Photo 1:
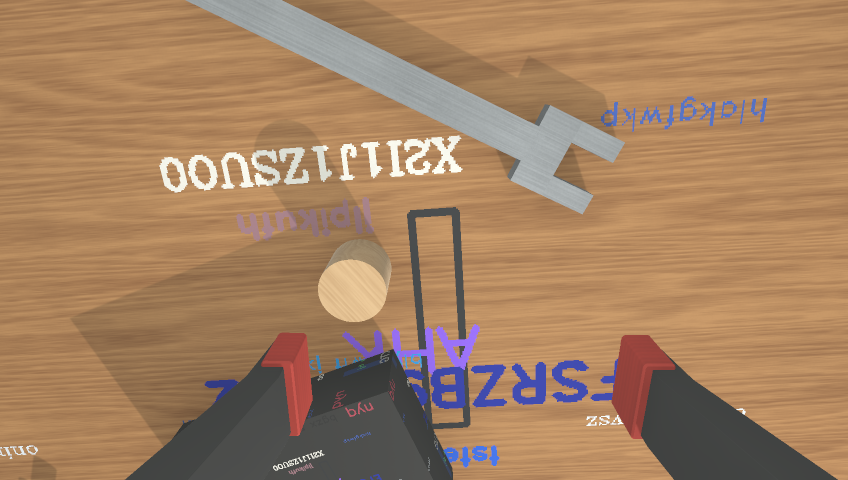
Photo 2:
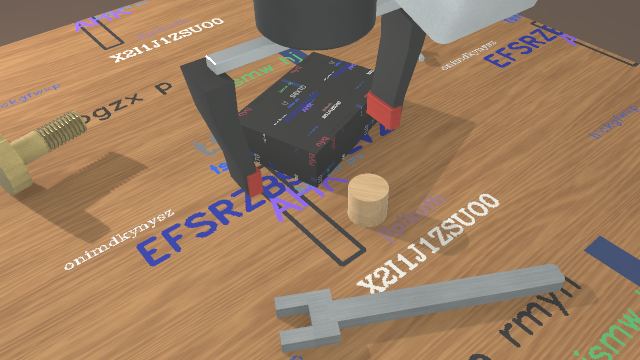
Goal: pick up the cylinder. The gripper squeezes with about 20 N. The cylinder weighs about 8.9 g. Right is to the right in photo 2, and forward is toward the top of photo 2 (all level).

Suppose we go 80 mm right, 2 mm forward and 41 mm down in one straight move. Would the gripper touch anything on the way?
No.
